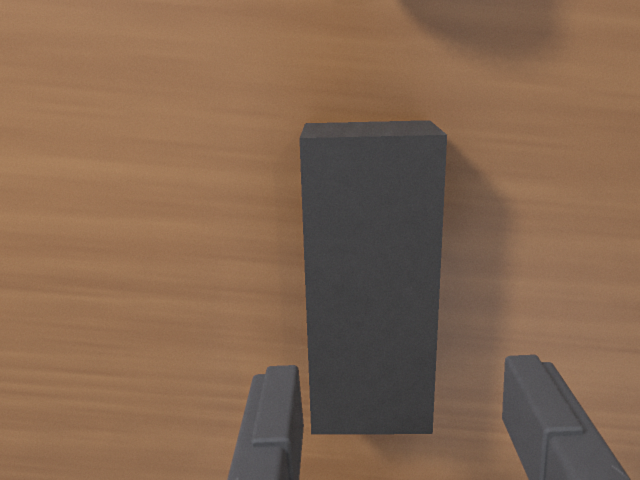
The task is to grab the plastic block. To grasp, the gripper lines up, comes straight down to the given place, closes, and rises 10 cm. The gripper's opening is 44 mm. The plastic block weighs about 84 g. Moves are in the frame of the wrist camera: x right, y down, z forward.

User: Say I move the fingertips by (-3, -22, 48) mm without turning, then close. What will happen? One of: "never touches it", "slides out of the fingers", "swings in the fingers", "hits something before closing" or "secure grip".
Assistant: secure grip

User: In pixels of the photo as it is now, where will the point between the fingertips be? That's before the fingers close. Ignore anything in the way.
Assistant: (368, 278)

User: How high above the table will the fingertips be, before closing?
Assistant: 12 mm

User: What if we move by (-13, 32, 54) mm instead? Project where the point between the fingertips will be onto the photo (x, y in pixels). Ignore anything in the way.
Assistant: (334, 448)

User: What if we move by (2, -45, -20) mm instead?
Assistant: (426, 178)

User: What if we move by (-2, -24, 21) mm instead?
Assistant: (381, 278)

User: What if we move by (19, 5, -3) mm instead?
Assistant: (491, 421)

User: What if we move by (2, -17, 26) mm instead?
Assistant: (396, 300)

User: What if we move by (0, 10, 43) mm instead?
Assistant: (380, 387)
